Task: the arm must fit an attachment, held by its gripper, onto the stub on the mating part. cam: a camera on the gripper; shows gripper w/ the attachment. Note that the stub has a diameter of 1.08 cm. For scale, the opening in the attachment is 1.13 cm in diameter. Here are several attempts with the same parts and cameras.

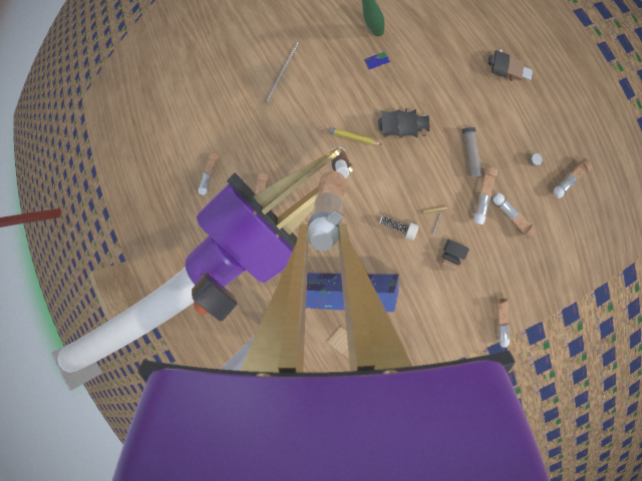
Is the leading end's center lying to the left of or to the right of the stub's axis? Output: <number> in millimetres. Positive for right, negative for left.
-9.6

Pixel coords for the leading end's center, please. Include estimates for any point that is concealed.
[333, 183]

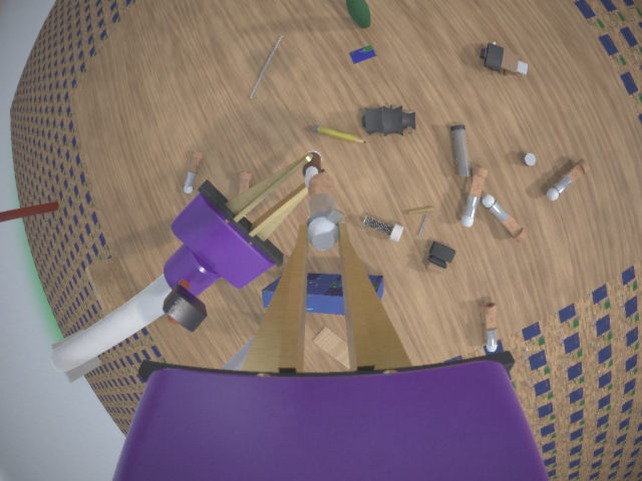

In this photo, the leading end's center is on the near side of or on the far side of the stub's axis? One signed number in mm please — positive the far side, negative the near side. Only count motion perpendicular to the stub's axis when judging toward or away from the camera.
-2.0

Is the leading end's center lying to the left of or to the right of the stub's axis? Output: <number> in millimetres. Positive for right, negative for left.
8.6

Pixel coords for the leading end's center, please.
[321, 185]

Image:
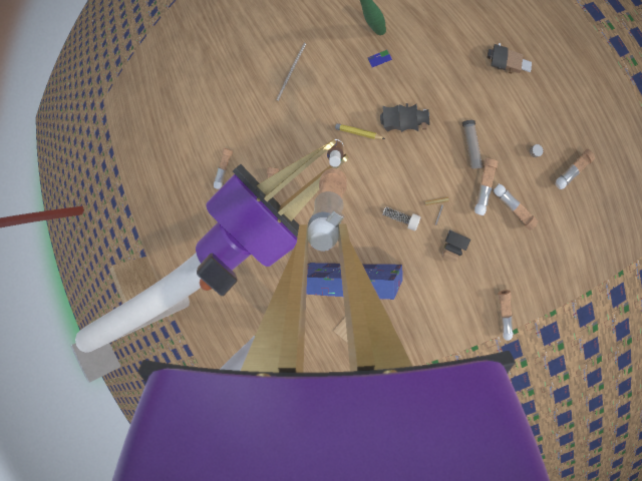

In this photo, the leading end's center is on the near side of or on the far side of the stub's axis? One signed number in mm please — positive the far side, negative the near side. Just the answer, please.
1.5

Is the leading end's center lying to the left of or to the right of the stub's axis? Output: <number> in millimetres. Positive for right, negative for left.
0.1

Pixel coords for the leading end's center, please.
[333, 180]

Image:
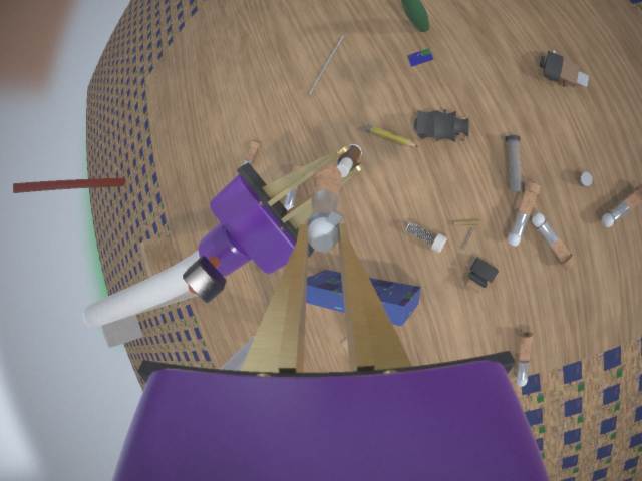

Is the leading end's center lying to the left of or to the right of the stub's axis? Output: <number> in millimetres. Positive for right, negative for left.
-8.0

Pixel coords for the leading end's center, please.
[328, 177]

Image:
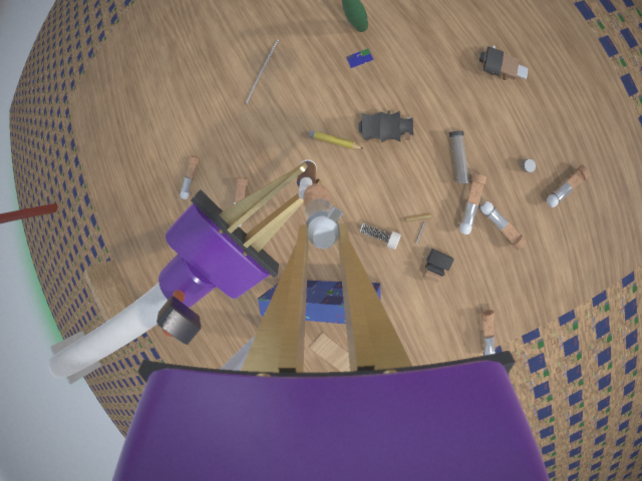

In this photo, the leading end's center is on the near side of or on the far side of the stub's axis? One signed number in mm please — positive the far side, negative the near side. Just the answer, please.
0.2

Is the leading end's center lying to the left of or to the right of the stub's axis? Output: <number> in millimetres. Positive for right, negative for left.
9.4

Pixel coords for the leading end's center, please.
[316, 196]

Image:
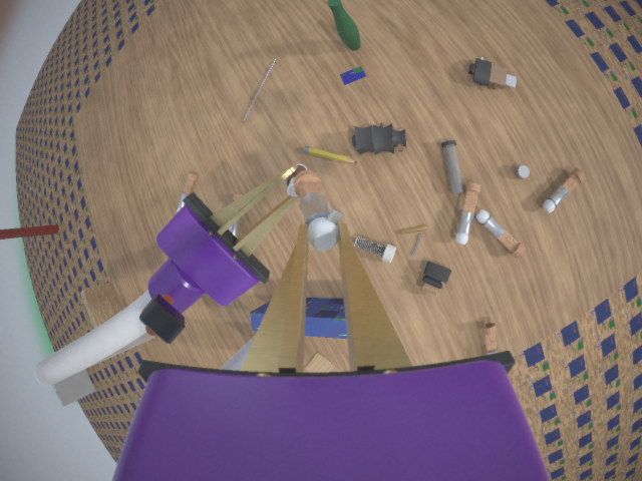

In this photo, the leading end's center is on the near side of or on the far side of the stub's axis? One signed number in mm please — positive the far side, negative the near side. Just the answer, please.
-10.5

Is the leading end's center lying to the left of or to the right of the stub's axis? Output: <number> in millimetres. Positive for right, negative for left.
8.6

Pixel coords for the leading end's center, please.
[306, 182]
